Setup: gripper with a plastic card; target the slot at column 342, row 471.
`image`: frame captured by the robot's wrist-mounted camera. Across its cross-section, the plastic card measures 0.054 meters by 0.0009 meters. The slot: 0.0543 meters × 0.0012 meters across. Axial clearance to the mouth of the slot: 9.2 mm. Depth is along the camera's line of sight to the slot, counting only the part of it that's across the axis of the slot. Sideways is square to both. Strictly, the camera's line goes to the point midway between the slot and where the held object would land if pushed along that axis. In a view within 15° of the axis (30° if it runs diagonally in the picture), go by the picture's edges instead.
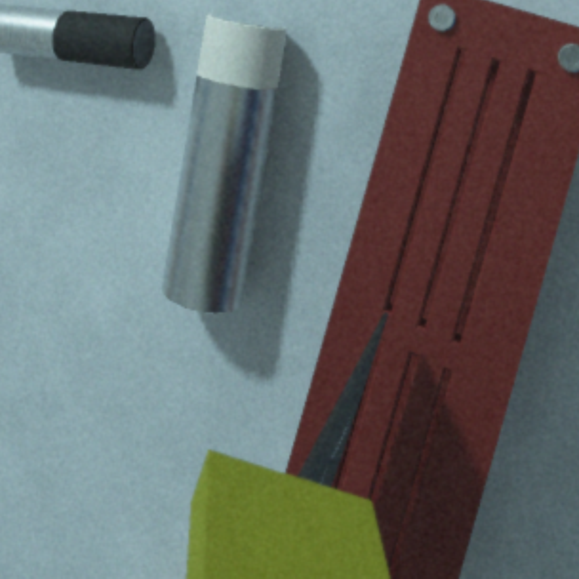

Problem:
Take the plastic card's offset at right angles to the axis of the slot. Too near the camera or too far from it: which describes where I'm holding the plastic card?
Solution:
Too near the camera.

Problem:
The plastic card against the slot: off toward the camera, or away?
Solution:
toward the camera

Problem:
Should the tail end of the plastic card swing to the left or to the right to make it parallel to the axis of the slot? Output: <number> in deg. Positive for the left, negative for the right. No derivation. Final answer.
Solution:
1

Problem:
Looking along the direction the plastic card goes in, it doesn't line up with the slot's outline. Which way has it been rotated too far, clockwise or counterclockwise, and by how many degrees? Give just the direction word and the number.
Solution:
clockwise 2

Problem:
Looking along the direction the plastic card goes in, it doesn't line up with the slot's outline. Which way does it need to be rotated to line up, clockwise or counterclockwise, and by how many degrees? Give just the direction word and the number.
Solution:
counterclockwise 2
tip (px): (341, 447)
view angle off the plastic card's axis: 30°
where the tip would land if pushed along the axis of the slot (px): (353, 424)
